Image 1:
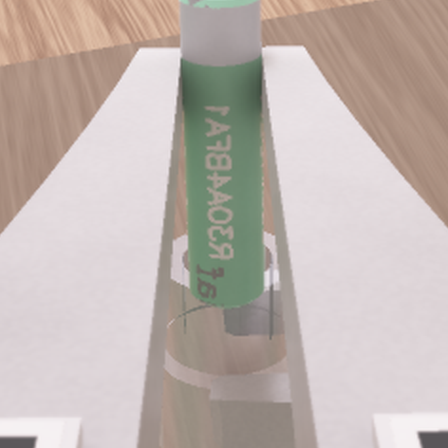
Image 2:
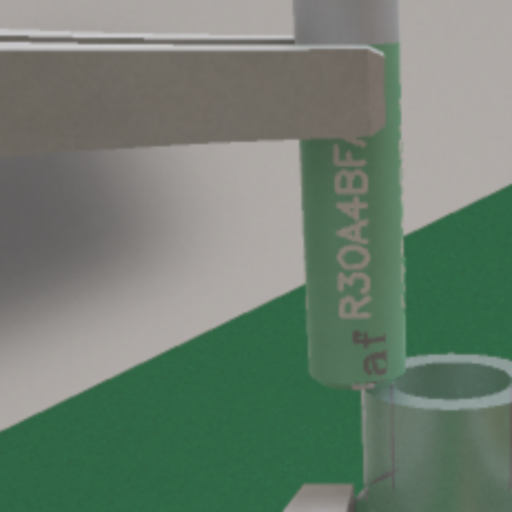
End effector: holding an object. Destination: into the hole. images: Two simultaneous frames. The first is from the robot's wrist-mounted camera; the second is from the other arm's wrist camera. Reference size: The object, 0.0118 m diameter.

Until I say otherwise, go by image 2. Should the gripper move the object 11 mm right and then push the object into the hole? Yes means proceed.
Yes. It's already straight, so go ahead.
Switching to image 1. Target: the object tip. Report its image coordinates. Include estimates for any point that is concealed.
(227, 291)
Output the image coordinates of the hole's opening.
(227, 258)
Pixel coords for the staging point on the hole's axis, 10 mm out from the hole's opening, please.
(226, 203)
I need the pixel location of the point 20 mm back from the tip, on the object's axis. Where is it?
(224, 174)
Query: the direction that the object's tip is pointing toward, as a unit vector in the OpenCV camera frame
[0.03, 0.96, 0.29]
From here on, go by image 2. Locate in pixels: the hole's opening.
(451, 380)
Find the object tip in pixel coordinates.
(357, 377)
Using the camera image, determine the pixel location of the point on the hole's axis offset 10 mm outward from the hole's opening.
(451, 300)
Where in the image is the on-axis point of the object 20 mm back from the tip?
(352, 214)
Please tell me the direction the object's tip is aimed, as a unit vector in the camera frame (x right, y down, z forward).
[0.01, 0.94, 0.33]
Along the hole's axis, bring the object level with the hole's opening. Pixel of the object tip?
(358, 382)
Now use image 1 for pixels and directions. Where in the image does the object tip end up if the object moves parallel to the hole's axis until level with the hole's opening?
(227, 294)
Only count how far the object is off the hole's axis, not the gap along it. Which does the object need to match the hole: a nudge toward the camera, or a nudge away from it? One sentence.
It needs a nudge away from the camera.
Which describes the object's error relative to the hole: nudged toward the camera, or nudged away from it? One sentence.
It's nudged toward the camera.
